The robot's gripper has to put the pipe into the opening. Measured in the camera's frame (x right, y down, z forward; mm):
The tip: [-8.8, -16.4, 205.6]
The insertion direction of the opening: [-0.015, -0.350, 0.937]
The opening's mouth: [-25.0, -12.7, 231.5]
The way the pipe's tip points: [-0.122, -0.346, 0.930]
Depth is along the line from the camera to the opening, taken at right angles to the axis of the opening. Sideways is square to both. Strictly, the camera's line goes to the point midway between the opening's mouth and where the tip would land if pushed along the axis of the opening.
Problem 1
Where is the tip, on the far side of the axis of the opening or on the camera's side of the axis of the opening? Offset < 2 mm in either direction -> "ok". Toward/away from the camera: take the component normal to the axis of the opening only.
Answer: Camera's side
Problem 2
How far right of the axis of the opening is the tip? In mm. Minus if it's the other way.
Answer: 12.8
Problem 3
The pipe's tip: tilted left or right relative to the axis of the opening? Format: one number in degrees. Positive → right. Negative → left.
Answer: -6
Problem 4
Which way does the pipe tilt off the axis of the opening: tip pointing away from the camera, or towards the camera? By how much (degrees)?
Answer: Away, 1°
